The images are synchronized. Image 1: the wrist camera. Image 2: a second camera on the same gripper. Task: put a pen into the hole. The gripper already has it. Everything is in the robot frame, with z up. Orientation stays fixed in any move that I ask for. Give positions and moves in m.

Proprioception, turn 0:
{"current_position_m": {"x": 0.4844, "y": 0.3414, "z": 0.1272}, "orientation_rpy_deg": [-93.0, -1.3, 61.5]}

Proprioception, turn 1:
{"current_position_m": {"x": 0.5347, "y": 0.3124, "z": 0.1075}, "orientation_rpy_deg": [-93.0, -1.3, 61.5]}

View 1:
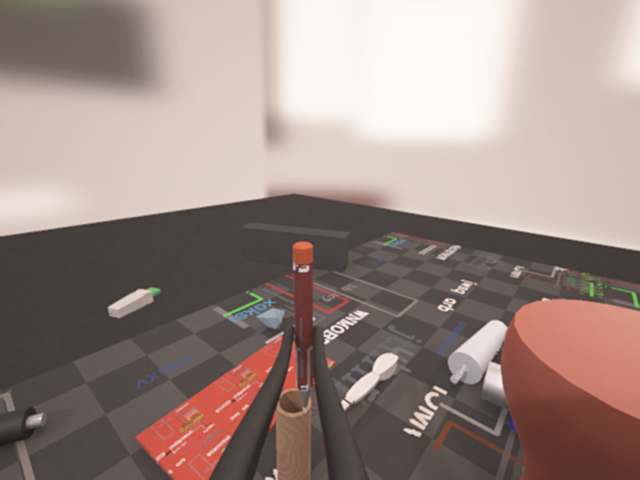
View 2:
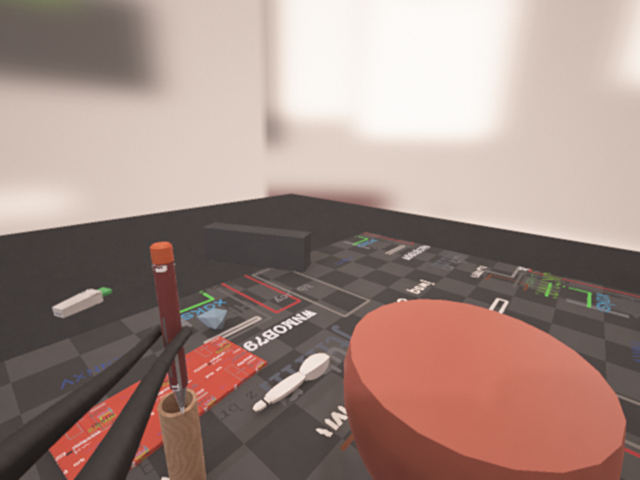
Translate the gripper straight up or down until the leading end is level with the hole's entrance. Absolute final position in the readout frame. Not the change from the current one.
{"x": 0.5347, "y": 0.3124, "z": 0.1063}
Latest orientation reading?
[-93.0, -1.3, 61.5]
